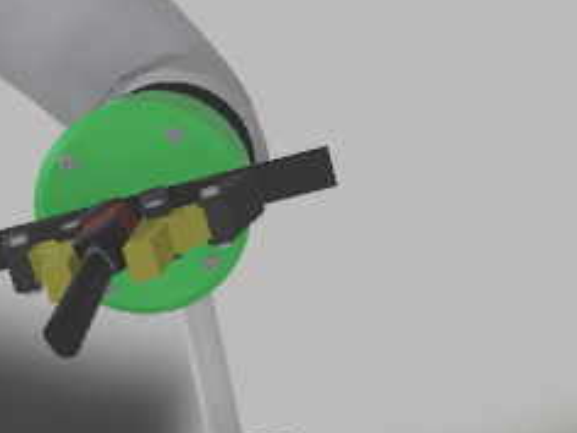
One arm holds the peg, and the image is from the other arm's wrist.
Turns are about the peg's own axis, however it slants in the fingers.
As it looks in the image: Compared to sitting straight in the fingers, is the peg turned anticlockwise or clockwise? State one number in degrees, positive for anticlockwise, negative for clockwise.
17
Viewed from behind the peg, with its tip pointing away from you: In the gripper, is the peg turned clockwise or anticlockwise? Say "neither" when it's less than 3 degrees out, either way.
Clockwise
